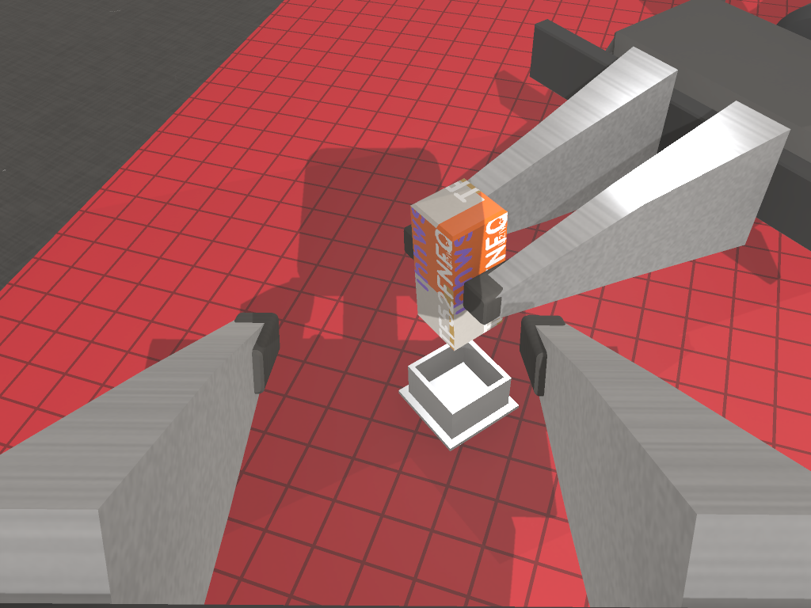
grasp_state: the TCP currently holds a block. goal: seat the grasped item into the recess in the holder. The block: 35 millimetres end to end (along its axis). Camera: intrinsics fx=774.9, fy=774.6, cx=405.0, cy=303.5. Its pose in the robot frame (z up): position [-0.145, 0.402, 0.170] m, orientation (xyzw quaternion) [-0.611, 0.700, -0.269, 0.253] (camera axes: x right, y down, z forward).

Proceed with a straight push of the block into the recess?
Yes. It's lined up and straight, so slide it straight in.
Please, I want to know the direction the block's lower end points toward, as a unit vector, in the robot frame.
[0.01, -0.04, -1.00]
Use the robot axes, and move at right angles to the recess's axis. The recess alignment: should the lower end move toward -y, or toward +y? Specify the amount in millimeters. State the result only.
0.4 mm -y
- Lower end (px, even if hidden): [459, 320]
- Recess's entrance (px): [459, 372]
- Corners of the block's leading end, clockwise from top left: [421, 316], [464, 292], [498, 323], [454, 349]
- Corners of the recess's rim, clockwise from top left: [414, 366], [464, 338], [504, 377], [453, 408]
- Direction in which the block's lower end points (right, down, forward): [0.06, 0.68, 0.73]
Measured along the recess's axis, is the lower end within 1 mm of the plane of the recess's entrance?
No
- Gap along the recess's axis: 20.4 mm
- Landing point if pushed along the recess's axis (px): [457, 372]
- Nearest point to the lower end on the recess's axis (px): [461, 319]
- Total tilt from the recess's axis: 2°
